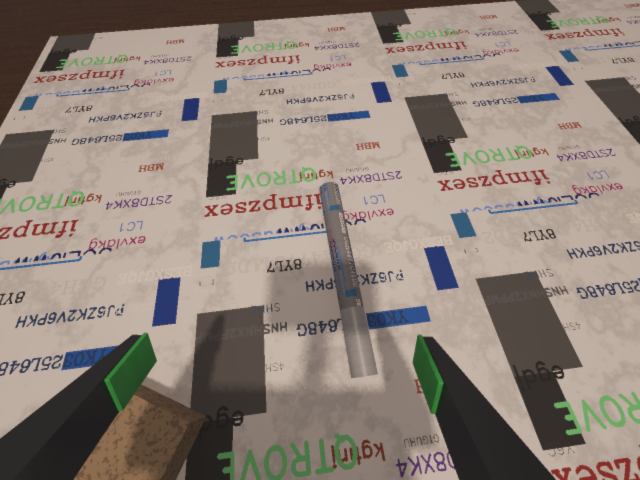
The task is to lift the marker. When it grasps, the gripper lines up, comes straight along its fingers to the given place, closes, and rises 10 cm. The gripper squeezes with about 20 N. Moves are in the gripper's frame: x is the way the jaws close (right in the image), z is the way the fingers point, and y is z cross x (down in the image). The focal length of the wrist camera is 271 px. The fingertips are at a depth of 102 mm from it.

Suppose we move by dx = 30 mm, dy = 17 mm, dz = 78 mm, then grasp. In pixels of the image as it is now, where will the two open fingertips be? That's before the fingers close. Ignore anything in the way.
(272, 275) and (420, 276)

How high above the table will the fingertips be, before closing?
18 mm

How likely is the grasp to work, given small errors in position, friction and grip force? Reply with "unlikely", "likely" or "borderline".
borderline

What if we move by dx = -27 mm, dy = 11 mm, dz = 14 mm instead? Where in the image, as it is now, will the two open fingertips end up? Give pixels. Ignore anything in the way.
(116, 341) and (339, 342)

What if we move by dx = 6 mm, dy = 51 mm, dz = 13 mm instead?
(205, 405) and (404, 407)
